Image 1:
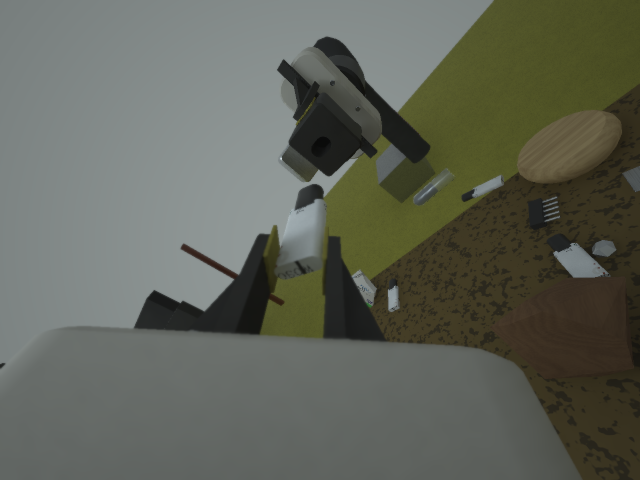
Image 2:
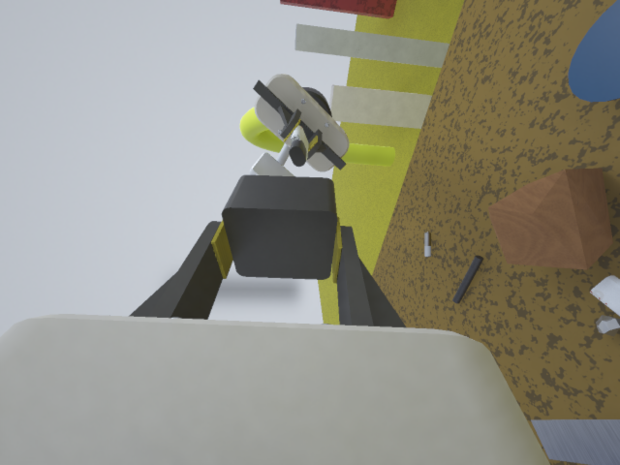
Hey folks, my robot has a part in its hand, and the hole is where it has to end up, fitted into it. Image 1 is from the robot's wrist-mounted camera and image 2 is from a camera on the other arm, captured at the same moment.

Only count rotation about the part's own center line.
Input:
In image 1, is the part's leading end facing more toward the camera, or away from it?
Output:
away
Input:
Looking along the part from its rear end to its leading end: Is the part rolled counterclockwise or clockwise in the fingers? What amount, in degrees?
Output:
counterclockwise, 25.9 degrees
